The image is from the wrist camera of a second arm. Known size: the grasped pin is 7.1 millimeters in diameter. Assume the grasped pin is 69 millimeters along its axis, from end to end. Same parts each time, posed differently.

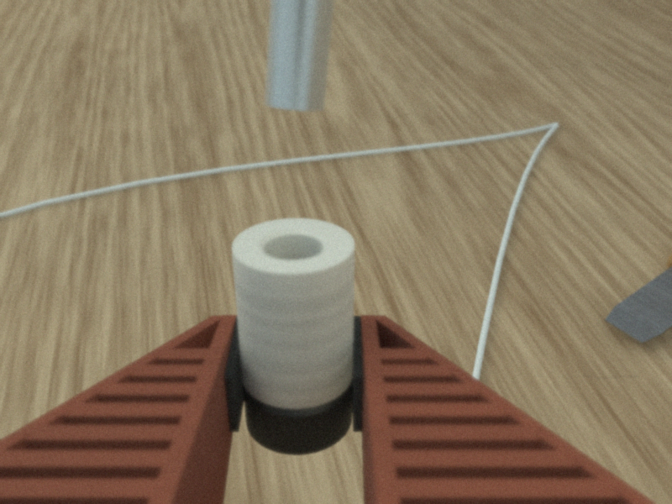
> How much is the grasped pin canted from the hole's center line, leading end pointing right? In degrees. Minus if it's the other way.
-6

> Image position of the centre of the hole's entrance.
[293, 243]

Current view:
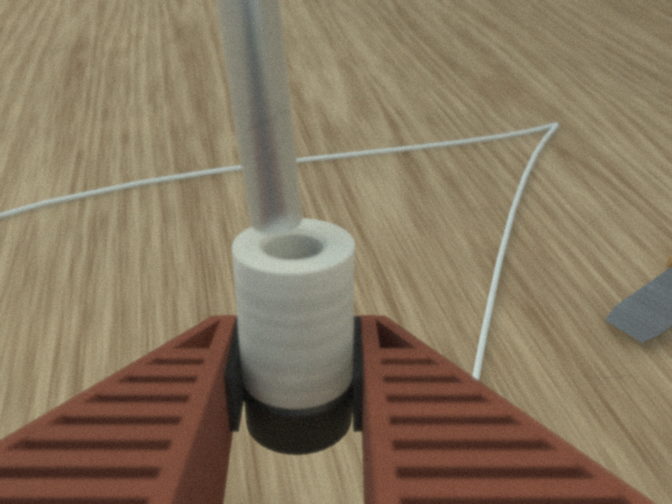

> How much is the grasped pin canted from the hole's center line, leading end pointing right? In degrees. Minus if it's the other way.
4

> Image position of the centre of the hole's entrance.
[293, 243]

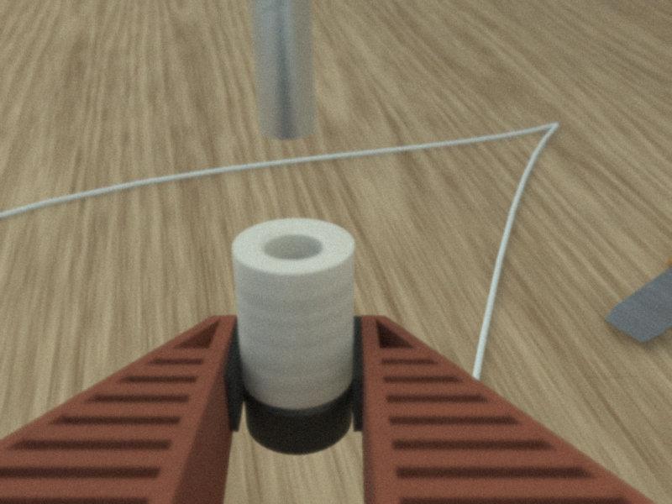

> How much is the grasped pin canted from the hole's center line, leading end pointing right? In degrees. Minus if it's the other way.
2

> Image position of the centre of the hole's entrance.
[293, 243]

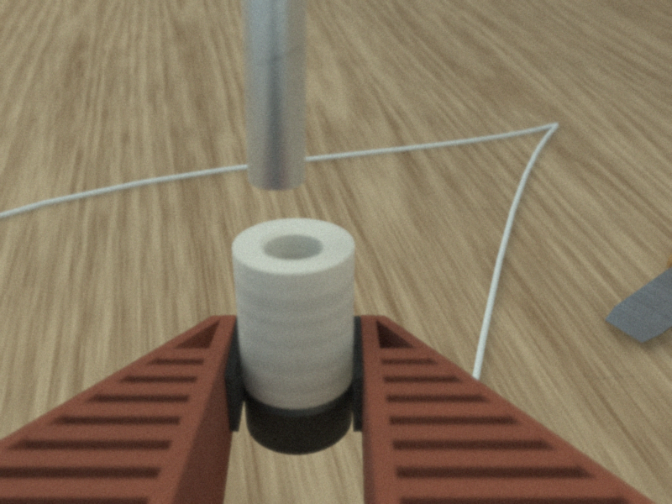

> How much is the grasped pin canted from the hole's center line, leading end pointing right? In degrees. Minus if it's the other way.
-2

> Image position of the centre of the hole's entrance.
[293, 243]

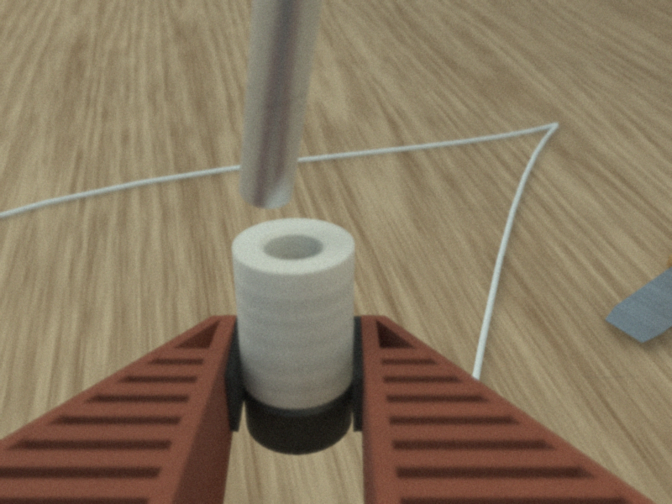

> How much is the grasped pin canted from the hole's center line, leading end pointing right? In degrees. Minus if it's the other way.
-7

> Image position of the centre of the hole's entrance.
[293, 243]

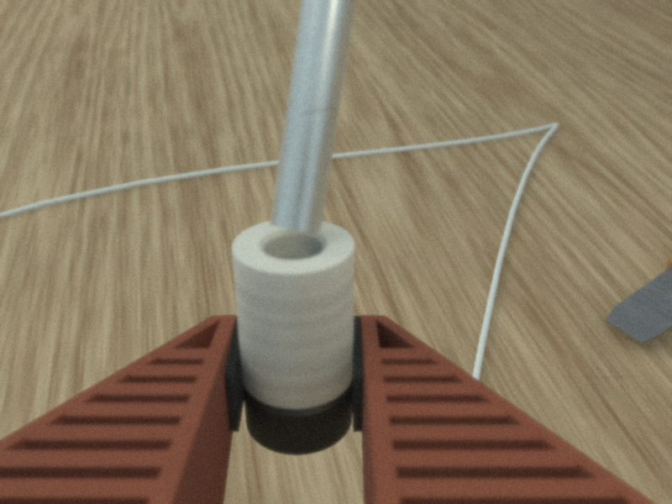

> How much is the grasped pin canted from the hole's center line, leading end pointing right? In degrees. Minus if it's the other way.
-10

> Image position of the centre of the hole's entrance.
[293, 243]
